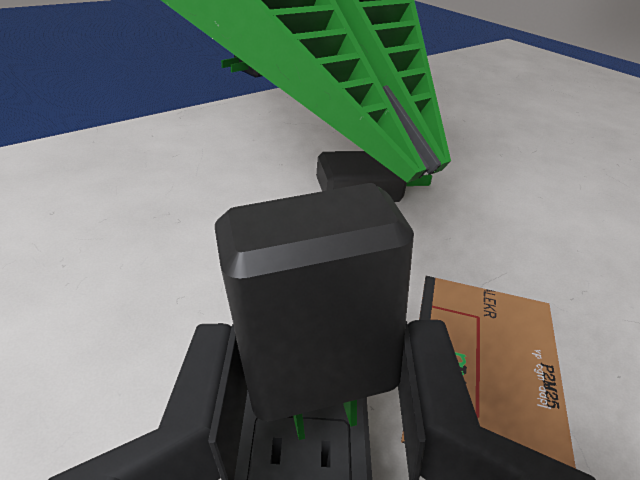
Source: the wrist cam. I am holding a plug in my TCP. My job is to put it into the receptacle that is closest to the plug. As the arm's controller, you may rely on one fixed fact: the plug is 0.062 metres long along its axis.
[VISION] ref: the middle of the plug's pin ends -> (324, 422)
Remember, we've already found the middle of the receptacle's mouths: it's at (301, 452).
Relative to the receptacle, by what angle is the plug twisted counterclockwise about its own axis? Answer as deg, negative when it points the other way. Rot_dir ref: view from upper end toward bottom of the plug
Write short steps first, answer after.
Across its bottom, its midline runs from (296, 429) to (352, 414)
Matched to the receptacle, that would run from (295, 422) to (354, 421)
So it's rolled about 15° counterclockwise
Answer: 15
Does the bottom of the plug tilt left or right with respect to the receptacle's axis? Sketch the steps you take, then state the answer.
Bottom at (324, 422)
50 mm back along its center line: (314, 268)
If it were straight, that would be at (348, 262)
The difference has a component of 32.5 px left
At about 5.48 px/mm, that's 32.5 / 5.48 = 5.9 mm
Its upper end leans asin(5.9 / 50) = 7° that way, so its bottom points right
Answer: Right
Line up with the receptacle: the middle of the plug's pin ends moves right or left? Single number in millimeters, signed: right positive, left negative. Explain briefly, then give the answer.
Bottom at (324, 422), receptacle at (301, 452)
Gap along the axis ≈ 12.5 mm
Pushed straight in, it lands at (320, 450)
Its miss has a component of 19.2 px right
Scale that way ≈ 3.9 px/mm
Offset = 19.2 / 3.9 = 4.9 mm
Answer: -4.9
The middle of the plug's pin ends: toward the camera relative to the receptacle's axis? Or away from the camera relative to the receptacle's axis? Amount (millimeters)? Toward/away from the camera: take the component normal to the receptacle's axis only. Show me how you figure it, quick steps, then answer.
Bottom at (324, 422), receptacle at (301, 452)
Gap along the axis ≈ 12.5 mm
Pushed straight in, it lands at (320, 450)
Its miss has a component of 4.3 px away from the camera
Scale that way ≈ 3.62 px/mm
Offset = 4.3 / 3.62 = 1.2 mm
Answer: Away, 1.2 mm
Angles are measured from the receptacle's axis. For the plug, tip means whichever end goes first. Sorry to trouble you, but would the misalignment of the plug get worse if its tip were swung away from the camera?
Yes
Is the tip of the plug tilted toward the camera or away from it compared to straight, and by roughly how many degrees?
Away from the camera, 3°
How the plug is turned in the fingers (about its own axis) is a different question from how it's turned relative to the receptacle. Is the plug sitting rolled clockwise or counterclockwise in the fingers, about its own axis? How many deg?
Counterclockwise, 15 degrees
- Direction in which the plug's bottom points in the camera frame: [0.04, 0.78, 0.62]
